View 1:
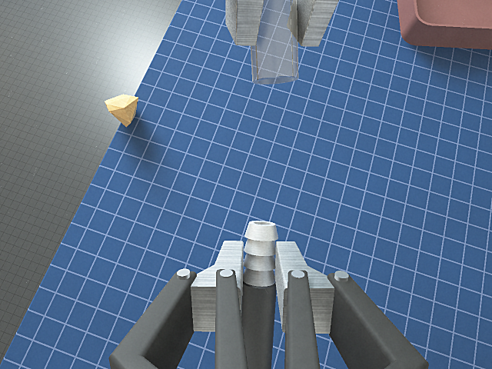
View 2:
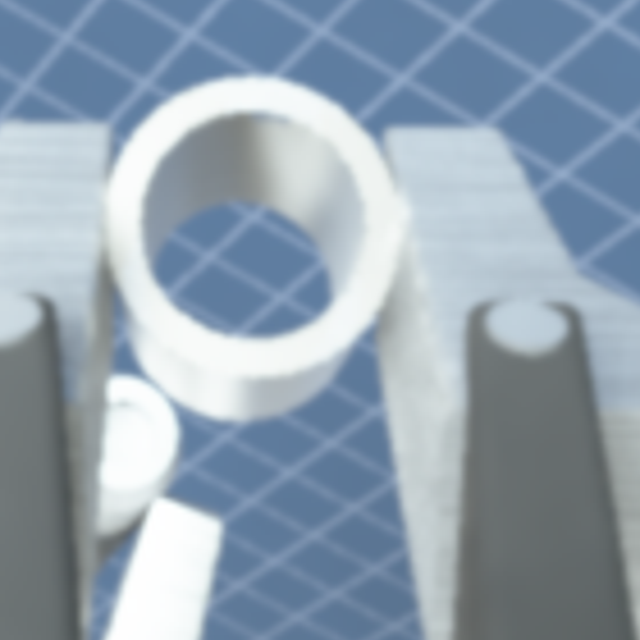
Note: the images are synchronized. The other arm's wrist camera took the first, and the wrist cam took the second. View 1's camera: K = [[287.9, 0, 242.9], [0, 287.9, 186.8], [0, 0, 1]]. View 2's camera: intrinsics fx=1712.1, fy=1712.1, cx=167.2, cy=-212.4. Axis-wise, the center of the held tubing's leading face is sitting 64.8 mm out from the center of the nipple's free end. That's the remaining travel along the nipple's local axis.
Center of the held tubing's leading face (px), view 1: (275, 80)
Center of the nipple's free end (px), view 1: (262, 223)
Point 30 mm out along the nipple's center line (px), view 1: (266, 158)
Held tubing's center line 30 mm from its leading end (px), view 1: (272, 7)
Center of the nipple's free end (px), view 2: (124, 432)
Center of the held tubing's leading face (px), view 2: (240, 294)
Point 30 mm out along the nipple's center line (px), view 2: (161, 377)
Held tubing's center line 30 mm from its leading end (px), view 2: (251, 227)
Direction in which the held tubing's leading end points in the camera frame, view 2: [0.01, 0.43, 0.90]
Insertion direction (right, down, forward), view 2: [-0.15, 0.51, 0.85]
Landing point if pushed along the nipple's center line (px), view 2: (140, 436)
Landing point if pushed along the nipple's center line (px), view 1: (266, 223)

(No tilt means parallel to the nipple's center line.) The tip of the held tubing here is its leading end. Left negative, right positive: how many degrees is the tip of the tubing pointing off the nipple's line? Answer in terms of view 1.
6°

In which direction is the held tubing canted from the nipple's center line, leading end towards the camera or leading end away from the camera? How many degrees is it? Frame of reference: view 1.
Away, 9°

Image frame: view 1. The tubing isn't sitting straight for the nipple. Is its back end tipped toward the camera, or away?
Toward

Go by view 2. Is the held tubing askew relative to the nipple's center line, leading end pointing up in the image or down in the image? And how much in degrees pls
Up, 6°

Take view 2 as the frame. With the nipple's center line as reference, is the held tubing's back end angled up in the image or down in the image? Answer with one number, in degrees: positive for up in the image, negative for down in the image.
-6
